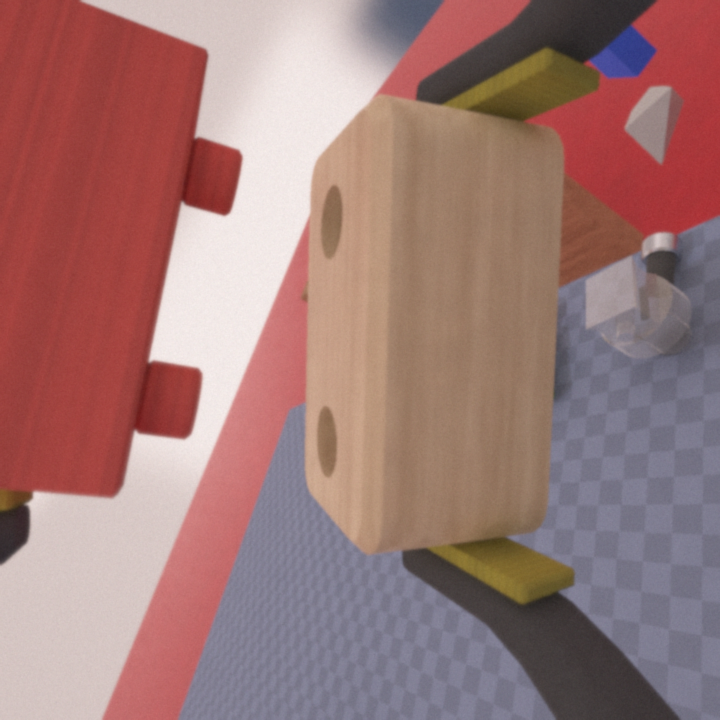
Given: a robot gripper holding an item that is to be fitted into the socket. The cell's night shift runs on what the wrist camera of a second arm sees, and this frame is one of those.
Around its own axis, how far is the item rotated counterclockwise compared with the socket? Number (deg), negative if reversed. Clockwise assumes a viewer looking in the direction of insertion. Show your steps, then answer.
Across its leading end, its midline runs from x=190, y=439 to x=241, y=156
Matched to the socket, that would run from x=188, y=436 to x=246, y=142
So it's rolled about 13° counterclockwise
Answer: 13
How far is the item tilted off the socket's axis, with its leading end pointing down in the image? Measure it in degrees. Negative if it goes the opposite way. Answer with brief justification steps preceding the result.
Leading end at x=217, y=289
20 mm back along its center line: x=39, y=248
If it were straight, that would be at x=36, y=280
The difference has a component of 32.0 px up in the image
At about 8.88 px/mm, that's 32.0 / 8.88 = 3.6 mm
Its rear end leans asin(3.6 / 20) = 10° that way, so its leading end points down in the image
Answer: 10
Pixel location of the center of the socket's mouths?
x=328, y=333
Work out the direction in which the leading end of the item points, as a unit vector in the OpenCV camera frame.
[0.92, 0.18, 0.35]
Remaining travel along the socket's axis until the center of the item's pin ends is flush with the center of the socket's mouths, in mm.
14.5 mm
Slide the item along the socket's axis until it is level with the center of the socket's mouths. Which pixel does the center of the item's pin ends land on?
x=327, y=294
